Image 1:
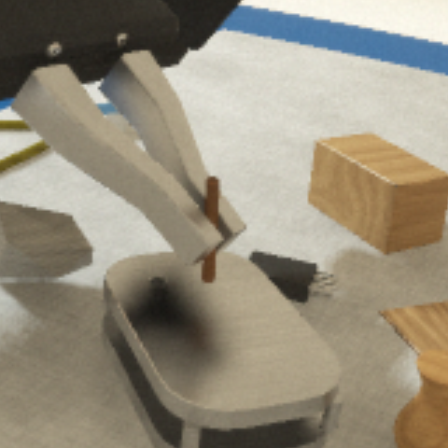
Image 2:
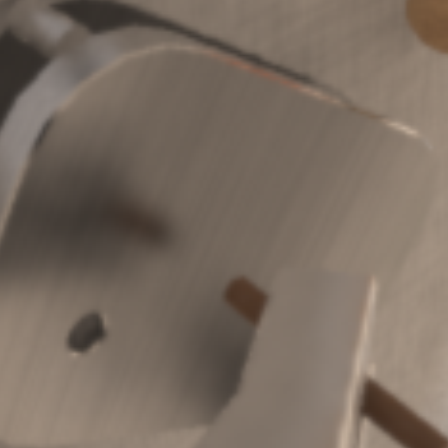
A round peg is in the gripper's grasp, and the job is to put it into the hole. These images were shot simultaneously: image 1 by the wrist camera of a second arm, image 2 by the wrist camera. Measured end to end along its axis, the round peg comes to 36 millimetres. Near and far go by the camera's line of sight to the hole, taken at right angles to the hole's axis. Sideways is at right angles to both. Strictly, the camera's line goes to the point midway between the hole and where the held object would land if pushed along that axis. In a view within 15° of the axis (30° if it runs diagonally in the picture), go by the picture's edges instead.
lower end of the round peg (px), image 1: [208, 280]
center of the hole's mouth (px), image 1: [157, 280]
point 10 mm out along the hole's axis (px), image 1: [160, 253]
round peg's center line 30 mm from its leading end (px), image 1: [212, 195]
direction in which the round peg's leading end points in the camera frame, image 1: [0.06, 0.88, 0.46]
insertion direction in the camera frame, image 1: [0.00, 0.92, 0.40]
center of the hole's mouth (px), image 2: [87, 334]
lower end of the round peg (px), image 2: [233, 288]
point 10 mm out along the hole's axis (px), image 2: [136, 377]
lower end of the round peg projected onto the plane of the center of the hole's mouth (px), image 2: [198, 262]
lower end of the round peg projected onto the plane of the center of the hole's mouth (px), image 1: [205, 299]

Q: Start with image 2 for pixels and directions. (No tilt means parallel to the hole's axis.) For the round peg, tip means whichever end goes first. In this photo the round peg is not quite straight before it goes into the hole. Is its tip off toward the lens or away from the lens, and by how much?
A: Toward the lens, 5°

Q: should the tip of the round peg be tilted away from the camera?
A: yes

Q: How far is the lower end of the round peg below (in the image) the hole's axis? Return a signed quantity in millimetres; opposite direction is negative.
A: -16.3

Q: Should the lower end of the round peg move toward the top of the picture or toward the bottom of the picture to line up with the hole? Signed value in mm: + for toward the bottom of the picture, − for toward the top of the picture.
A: 16.3

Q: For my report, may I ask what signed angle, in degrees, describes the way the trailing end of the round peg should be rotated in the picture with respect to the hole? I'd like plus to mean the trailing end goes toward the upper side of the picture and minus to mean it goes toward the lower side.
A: +3°

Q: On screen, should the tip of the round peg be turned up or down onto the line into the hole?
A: down

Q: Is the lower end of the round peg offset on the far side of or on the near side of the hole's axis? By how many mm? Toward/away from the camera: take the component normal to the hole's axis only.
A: far side, 9.4 mm

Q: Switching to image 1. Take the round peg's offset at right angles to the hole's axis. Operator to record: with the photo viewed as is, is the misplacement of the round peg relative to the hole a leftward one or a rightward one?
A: Rightward

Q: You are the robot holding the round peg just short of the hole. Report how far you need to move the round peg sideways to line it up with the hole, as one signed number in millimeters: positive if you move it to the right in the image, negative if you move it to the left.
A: -16.2 mm
